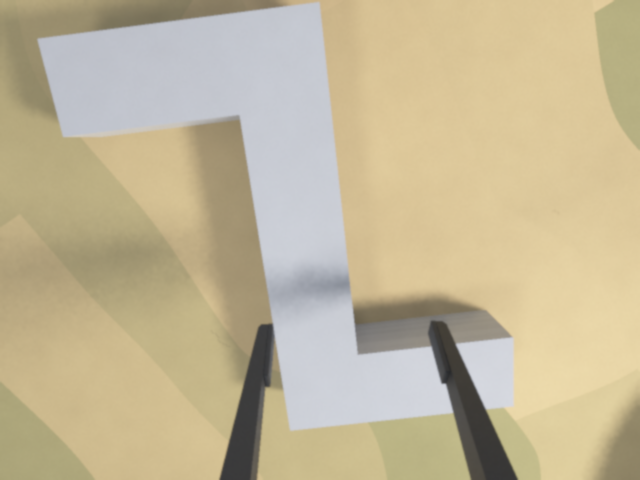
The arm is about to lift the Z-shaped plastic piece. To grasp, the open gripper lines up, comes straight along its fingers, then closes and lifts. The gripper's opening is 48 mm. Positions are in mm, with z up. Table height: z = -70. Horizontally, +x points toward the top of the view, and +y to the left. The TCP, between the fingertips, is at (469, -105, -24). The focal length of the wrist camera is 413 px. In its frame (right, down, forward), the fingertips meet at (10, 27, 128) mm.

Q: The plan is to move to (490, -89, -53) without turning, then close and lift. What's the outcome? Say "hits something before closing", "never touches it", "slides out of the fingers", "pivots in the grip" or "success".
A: success

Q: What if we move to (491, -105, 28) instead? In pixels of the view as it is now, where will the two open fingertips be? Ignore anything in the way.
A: (244, 346) and (517, 341)

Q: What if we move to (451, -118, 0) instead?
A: (316, 433) and (498, 430)

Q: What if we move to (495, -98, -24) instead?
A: (249, 250) and (412, 247)

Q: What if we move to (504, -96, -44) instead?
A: (252, 207) and (395, 205)

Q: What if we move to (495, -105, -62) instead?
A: (282, 223) and (407, 221)
